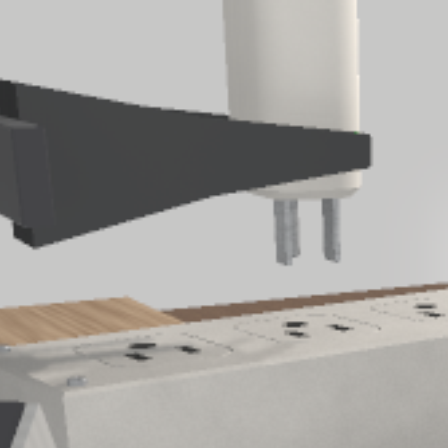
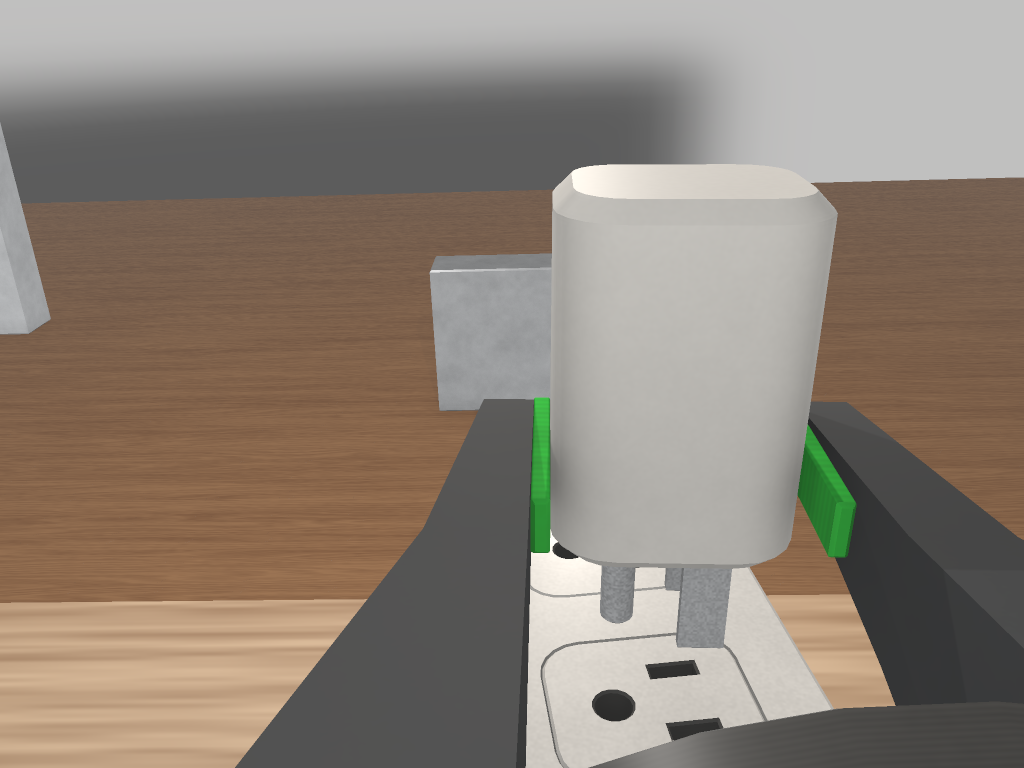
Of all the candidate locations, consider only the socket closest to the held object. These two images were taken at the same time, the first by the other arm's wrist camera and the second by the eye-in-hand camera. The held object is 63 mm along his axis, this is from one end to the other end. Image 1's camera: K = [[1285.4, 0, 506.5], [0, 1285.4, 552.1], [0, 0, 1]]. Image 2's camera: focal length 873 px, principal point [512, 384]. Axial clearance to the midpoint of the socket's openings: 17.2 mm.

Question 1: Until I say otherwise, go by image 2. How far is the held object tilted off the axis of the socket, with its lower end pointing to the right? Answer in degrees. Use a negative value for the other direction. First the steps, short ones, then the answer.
Lower end at [656, 615]
50 mm back along its center line: [680, 285]
If it were straight, that would be at [671, 286]
The difference has a component of 9.4 px to the right
At about 8.3 px/mm, that's 9.4 / 8.3 = 1.1 mm
Its top leans asin(1.1 / 50) = 1° that way, so its lower end points to the left
Answer: -1

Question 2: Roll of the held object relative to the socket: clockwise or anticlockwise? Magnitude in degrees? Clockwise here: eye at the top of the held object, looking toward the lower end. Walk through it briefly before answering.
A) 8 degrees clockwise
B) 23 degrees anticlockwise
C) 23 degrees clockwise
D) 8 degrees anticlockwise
Across its lower end, its midline runs from [600, 614] to [713, 616]
Matched to the socket, that would run from [601, 619] to [711, 611]
So it's rolled about 8° clockwise
Answer: A

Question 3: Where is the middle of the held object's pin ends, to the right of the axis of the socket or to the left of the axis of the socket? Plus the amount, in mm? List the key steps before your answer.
Lower end at [656, 615], socket at [651, 701]
Gap along the axis ≈ 17.2 mm
Pushed straight in, it lands at [652, 706]
Its miss has a component of 1.7 px to the right
Scale that way ≈ 6.61 px/mm
Offset = 1.7 / 6.61 = 0.3 mm
Answer: 0.3 mm right

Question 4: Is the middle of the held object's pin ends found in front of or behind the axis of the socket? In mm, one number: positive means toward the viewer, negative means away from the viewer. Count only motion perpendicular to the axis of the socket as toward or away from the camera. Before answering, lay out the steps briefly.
Image 2: lower end at [656, 615], socket at [651, 701]
Image 1: lower end at [300, 259], socket at [307, 327]
Let g be the gap along the axis, d the offset away from image 2's camera, and s the offset to the right in image 2
s ≈ 0.3 mm
In image 2 it looks 11.8 mm out along the axis: 0.73 g + 0.69 d = 11.8
In image 1 it looks -0.9 mm across the axis (right is positive): 0.96 d + 0.27 s = -0.9
Solving: g = 17.1 mm, d = -1.0 mm
Answer: 1.0
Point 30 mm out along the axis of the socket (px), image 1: [301, 205]
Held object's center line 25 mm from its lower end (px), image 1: [295, 154]
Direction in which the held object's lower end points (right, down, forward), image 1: [-0.02, 0.93, 0.37]
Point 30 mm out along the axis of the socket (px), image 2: [658, 537]
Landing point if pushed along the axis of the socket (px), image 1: [303, 328]

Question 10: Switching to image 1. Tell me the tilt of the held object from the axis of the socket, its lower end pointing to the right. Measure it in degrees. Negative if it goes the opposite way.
-1

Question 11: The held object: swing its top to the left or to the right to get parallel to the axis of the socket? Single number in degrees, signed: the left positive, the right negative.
1

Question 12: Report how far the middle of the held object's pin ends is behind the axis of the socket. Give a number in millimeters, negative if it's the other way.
-0.5
